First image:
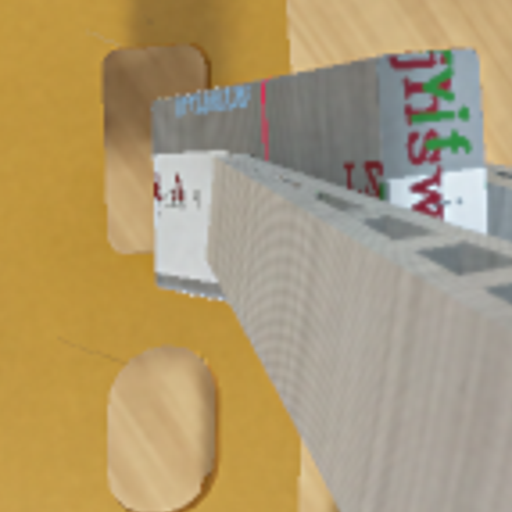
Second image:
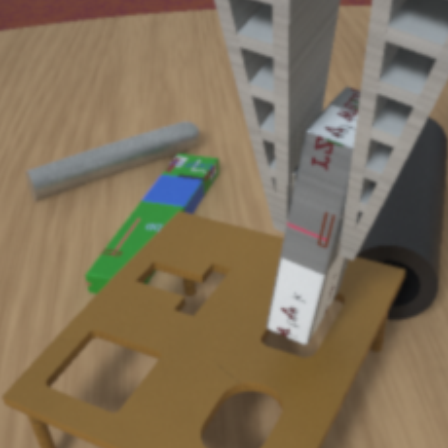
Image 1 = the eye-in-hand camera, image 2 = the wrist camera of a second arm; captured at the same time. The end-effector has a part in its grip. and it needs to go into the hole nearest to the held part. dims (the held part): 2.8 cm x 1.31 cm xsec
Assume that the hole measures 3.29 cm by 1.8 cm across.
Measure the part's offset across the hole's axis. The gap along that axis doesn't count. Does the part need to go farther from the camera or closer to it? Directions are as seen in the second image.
Farther from the camera, by 7.5 mm.
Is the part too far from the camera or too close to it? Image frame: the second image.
Too close to the camera, by 7.5 mm.
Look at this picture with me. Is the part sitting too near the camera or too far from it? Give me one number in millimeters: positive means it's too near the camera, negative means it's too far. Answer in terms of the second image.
+7.5 mm
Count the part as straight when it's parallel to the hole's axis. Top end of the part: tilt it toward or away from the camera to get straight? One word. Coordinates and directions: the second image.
away
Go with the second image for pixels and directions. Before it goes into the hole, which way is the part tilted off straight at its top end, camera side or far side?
Camera side
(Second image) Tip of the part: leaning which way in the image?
Left
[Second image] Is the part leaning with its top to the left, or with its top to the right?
Top to the right
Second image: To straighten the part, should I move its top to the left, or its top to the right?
Top to the left
